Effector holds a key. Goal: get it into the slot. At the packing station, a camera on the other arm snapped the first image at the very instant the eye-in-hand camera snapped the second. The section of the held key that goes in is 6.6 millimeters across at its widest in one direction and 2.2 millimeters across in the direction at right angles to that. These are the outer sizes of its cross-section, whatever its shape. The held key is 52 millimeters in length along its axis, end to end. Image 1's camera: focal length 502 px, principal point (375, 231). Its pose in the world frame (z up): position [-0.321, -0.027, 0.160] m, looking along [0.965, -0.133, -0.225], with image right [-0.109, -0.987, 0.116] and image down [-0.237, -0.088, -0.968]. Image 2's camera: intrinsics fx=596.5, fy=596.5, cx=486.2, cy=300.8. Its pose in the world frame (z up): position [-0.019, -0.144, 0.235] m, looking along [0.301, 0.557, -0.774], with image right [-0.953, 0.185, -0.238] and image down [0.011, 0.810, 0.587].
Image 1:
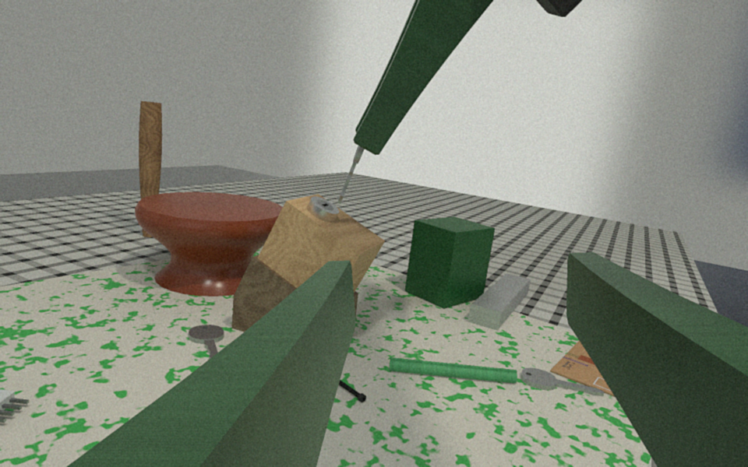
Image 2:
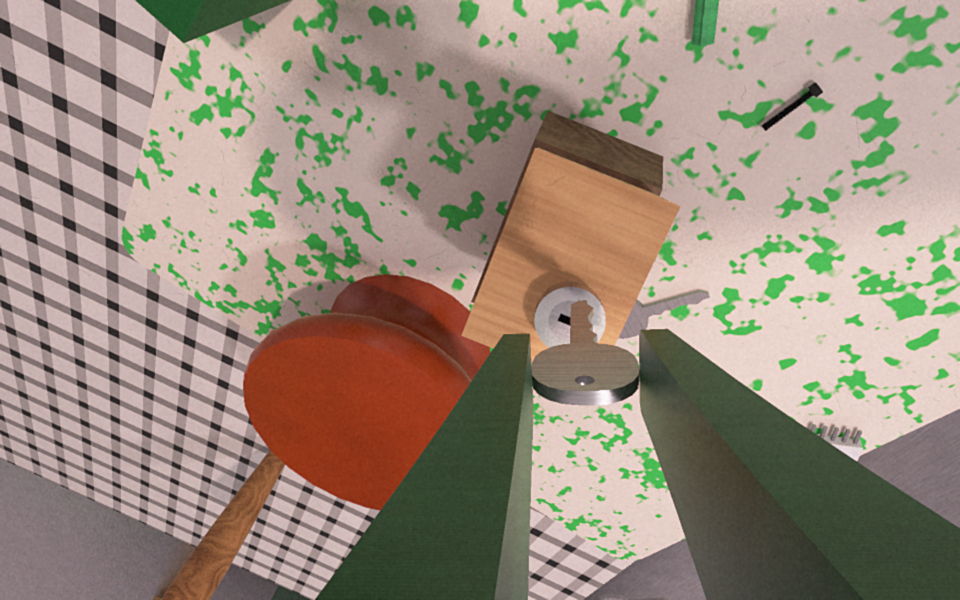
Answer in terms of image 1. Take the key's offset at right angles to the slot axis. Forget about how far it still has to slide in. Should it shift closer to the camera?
No
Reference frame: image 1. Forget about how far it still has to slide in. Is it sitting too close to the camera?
Yes
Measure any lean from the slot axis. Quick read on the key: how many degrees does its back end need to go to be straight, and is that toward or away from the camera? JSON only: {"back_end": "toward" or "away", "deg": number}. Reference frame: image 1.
{"back_end": "toward", "deg": 2}
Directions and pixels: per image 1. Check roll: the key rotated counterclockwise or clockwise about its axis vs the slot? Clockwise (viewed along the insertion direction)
Counterclockwise
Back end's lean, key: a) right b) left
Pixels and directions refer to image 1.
b
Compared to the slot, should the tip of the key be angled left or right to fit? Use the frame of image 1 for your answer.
Left.
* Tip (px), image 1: (338, 202)
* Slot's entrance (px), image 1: (325, 205)
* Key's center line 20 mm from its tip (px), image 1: (349, 175)
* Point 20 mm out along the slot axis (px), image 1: (338, 179)
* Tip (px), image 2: (583, 303)
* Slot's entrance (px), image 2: (569, 321)
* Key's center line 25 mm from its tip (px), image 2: (583, 341)
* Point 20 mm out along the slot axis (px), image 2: (572, 343)
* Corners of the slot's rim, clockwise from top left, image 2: (560, 313), (582, 321), (579, 329), (557, 320)
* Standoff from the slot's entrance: 7.0 mm
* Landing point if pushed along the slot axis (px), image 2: (581, 297)
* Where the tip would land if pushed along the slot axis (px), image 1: (334, 211)
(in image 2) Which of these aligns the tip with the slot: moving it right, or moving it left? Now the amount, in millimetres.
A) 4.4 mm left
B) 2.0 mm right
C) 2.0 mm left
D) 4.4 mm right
A
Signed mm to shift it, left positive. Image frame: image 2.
4.4 mm
